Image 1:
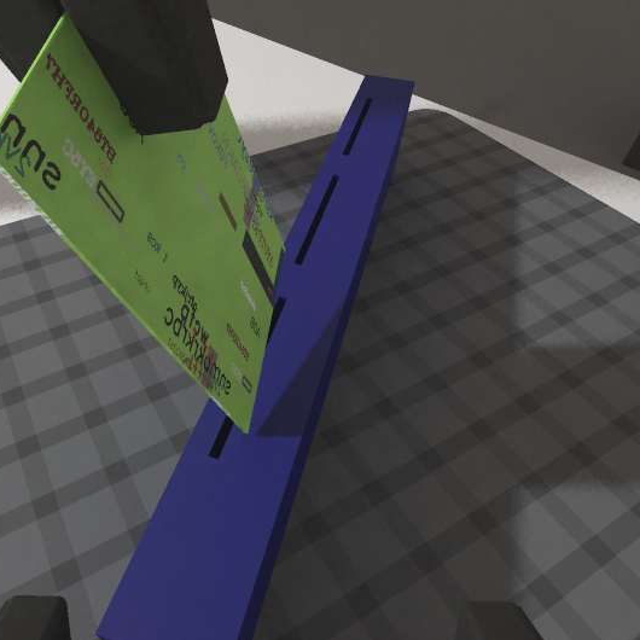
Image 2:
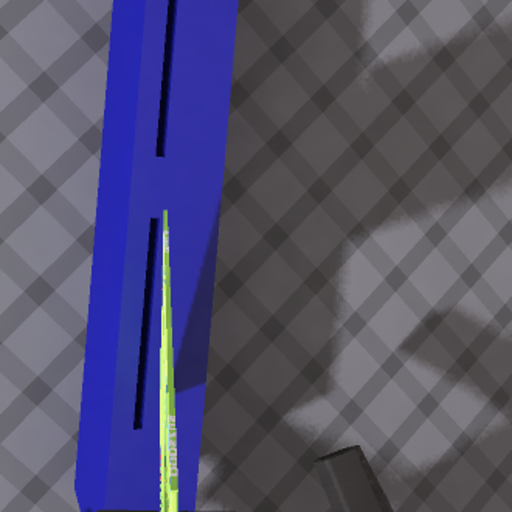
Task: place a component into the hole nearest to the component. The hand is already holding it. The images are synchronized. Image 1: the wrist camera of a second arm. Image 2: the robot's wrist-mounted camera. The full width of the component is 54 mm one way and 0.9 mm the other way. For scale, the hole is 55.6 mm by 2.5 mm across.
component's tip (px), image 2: [163, 311]
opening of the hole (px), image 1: [252, 367]
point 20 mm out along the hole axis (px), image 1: [253, 314]
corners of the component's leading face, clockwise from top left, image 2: [163, 215], [167, 215], [163, 398], [160, 398]
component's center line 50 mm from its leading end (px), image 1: [191, 197]
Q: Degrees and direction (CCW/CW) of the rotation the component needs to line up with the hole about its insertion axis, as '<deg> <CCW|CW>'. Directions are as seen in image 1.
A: 6 CW
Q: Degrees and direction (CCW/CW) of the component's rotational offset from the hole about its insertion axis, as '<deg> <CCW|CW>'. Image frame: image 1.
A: 6 CCW
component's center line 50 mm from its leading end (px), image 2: [165, 457]
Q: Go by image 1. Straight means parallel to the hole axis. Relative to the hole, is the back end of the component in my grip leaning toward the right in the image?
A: No
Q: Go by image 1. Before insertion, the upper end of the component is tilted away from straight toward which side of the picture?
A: Left
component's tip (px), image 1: [267, 333]
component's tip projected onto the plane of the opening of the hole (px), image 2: [155, 302]
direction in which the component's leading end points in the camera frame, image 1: [0.29, 0.50, 0.82]
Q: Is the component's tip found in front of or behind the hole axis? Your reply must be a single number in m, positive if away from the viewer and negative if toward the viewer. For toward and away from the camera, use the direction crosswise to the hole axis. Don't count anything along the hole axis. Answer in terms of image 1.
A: 0.0049
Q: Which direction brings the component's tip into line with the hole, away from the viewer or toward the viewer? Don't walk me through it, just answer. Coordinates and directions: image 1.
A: toward
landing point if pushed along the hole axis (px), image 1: [266, 353]
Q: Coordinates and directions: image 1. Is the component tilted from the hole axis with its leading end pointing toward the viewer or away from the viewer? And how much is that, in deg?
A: away, 12 degrees
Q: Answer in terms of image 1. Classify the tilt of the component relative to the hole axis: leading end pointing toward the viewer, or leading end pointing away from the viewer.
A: away
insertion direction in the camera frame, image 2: [-0.25, -0.05, 0.97]
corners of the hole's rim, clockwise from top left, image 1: [279, 296], [287, 298], [218, 459], [208, 456]
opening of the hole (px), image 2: [146, 324]
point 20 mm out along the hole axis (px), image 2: [167, 349]
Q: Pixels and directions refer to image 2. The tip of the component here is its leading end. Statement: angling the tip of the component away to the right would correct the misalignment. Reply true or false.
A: false
